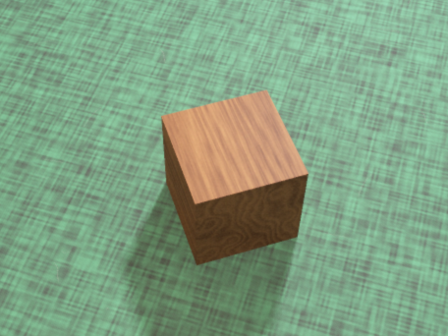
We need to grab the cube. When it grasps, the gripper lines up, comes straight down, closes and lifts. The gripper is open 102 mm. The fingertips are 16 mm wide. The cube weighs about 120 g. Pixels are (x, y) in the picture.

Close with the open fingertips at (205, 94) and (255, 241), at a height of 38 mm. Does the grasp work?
Yes
